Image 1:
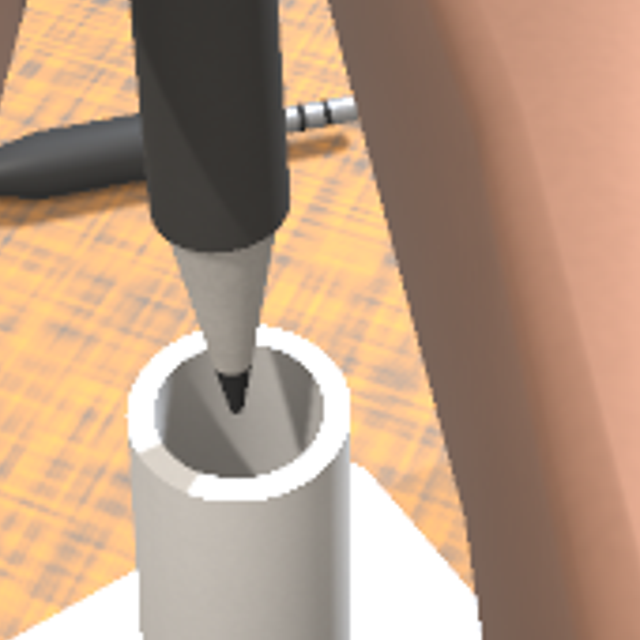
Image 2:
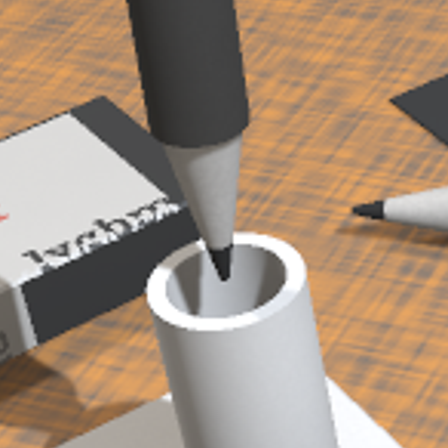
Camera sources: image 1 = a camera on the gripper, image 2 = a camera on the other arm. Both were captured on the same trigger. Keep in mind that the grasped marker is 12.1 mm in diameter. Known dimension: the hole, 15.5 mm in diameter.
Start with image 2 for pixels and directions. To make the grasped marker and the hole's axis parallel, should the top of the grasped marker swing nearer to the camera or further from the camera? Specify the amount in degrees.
nearer, 2°

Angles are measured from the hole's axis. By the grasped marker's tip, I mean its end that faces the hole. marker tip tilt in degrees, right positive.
-3

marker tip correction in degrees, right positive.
3
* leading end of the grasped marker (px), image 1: (236, 408)
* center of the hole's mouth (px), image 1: (239, 408)
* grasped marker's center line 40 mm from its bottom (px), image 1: (206, 37)
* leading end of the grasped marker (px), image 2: (224, 278)
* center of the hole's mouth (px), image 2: (226, 280)
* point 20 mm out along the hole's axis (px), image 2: (197, 148)
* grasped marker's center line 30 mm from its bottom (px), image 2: (191, 69)
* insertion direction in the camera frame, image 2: [0.05, 0.76, 0.64]
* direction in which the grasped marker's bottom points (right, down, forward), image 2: [0.01, 0.79, 0.61]
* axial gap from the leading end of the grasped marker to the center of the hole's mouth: 0.2 mm
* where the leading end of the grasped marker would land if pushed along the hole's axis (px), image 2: (224, 279)
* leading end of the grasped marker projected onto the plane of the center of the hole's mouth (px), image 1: (236, 410)
